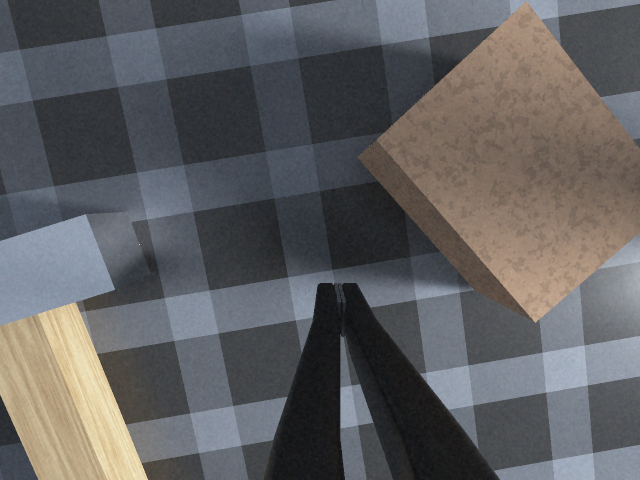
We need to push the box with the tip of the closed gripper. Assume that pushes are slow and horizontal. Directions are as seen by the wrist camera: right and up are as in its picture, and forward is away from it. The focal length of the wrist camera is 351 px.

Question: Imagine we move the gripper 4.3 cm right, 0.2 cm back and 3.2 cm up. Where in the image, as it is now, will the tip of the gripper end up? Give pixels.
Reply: (464, 204)

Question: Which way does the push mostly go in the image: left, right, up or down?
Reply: right

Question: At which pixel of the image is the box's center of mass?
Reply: (494, 175)

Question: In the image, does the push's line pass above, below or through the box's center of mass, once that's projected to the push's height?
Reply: Through it

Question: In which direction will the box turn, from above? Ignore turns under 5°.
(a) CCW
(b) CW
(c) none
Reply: c

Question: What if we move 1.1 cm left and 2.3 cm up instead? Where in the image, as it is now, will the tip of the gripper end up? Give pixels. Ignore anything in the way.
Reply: (304, 231)

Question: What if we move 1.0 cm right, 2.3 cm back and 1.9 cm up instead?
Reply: (375, 244)
